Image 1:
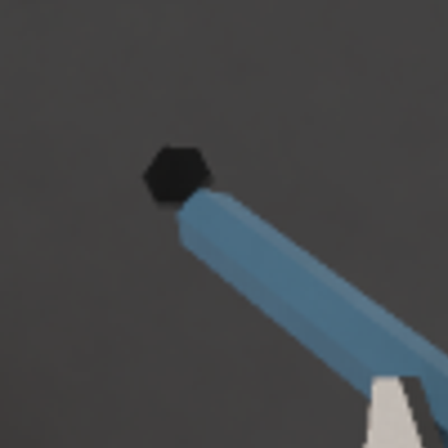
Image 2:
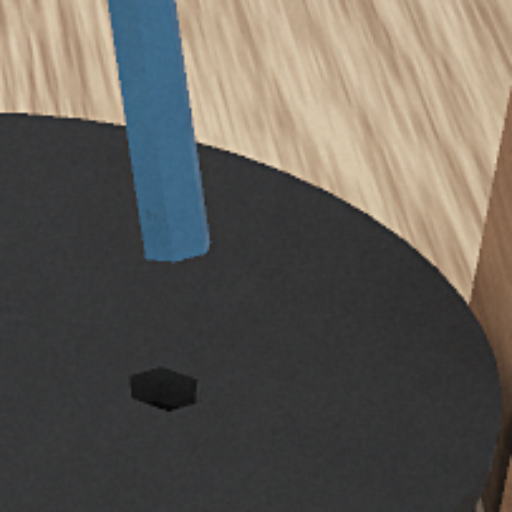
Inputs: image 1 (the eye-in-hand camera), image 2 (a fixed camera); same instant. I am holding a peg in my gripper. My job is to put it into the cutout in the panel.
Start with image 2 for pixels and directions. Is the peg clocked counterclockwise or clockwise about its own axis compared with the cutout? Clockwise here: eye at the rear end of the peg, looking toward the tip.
clockwise
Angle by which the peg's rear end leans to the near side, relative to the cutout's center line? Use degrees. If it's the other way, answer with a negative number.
-14
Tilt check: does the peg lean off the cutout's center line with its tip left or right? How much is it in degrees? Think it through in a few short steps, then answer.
Tip at (178, 251)
20 mm back along its center line: (152, 74)
If it were straight, that would be at (200, 90)
The difference has a component of 50.5 px left
At about 9.41 px/mm, that's 50.5 / 9.41 = 5.4 mm
Its rear end leans asin(5.4 / 20) = 16° that way, so its tip points right
So: 16 degrees right
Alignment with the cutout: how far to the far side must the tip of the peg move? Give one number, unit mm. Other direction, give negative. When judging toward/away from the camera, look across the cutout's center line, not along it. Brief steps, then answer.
Image 2: tip at (178, 251), cutout at (165, 388)
Image 1: tip at (205, 219), cutout at (178, 178)
Let g be the gap along the axis, d the offset away from image 2's camera, and s the offset to the right in image 2
s ≈ -0.7 mm
In image 2 it looks 15.0 mm out along the axis: 0.84 g + 0.55 d = 15.0
In image 1 it looks 5.5 mm out along the axis: 0.23 g + 0.95 d - 0.23 s = 5.5
Solving: g = 16.8 mm, d = 1.5 mm
So: -1.5
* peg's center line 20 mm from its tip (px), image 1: (290, 286)
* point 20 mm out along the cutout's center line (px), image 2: (186, 235)
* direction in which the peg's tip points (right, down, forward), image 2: [0.14, 0.96, 0.26]
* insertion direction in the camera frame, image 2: [-0.12, 0.86, 0.49]
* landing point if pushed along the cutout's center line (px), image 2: (160, 380)
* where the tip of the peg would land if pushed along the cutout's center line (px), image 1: (187, 188)
